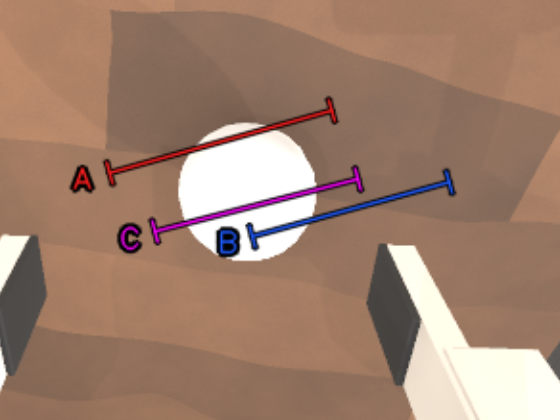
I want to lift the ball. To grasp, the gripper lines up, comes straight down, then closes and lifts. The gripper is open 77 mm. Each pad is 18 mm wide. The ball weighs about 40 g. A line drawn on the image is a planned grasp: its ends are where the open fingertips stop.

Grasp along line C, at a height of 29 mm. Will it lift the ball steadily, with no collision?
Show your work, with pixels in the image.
Open fingertips: (154, 231) and (357, 179)
Way in: clear.
The fingers overlap it by 21 mm from their tips.
Width at the pads: 48 mm
Once gripped, the pads press on it about 10° from head-on.
Weight: about 40 g
Center of mass: (246, 190), 5 mm horizontally from the middle of where it's gripped
The pads can hold that.
Answer: Yes.
